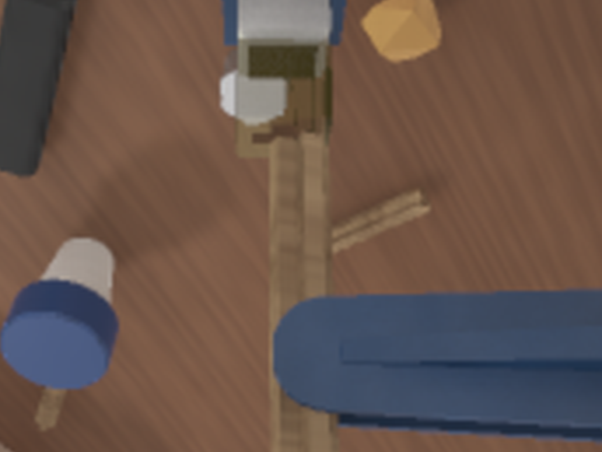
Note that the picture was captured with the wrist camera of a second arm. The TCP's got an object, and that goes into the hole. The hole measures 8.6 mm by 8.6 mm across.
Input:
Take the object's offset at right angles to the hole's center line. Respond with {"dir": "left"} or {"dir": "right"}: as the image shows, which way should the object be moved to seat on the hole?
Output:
{"dir": "left"}
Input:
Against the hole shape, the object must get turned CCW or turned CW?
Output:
CCW
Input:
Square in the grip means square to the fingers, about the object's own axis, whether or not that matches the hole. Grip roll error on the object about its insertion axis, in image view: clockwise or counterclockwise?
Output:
clockwise
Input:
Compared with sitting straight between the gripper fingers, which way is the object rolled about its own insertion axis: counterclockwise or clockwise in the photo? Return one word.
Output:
clockwise
